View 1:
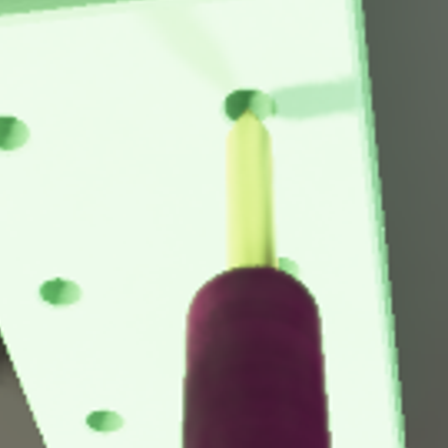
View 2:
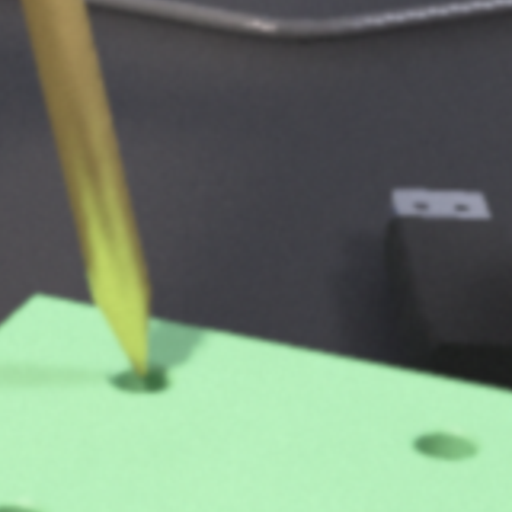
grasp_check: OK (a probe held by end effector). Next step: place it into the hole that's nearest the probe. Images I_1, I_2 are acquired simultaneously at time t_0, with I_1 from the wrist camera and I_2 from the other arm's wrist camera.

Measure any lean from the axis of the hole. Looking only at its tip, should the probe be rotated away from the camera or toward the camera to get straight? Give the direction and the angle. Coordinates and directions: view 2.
Away from the camera, 9°
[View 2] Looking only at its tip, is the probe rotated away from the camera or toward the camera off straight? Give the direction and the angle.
Toward the camera, 9°
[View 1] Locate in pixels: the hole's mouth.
(248,109)
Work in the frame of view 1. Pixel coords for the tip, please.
(248,111)
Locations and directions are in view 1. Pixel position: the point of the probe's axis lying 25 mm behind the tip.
(251,247)
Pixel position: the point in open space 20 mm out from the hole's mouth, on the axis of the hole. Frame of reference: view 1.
(249,272)
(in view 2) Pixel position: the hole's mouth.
(141,377)
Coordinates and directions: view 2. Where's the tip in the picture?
(141,374)
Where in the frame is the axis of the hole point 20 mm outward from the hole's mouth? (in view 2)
(153,120)
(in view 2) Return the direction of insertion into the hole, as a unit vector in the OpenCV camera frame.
[-0.06, 0.87, 0.48]
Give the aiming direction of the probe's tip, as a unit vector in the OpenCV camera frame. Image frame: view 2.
[0.21, 0.92, 0.34]
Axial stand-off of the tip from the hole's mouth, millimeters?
0 mm
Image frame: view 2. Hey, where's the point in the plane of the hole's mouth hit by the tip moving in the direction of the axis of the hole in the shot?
(141,377)
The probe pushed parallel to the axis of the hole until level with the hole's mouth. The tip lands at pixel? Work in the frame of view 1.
(248,109)
